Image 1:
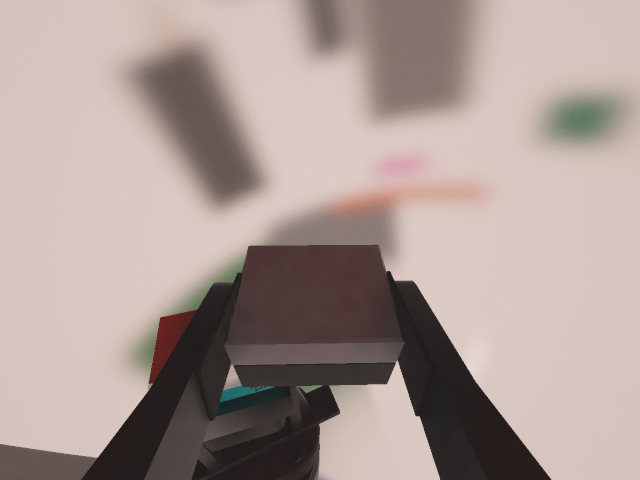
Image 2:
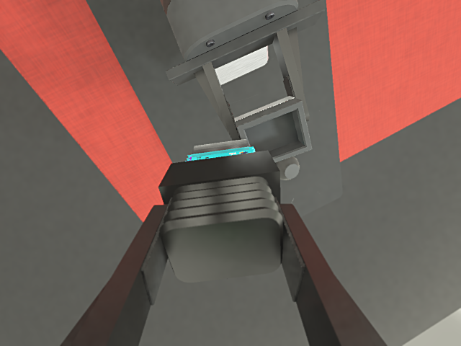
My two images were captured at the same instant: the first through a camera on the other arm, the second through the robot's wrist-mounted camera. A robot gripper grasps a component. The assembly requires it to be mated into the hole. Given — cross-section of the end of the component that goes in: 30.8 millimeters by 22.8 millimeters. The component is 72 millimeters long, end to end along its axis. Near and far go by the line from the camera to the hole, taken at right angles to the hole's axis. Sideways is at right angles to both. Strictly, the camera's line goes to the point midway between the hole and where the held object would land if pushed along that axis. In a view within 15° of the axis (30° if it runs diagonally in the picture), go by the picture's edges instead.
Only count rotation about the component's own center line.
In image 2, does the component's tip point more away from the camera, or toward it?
away

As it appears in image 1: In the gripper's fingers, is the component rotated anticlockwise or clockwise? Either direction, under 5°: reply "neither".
clockwise
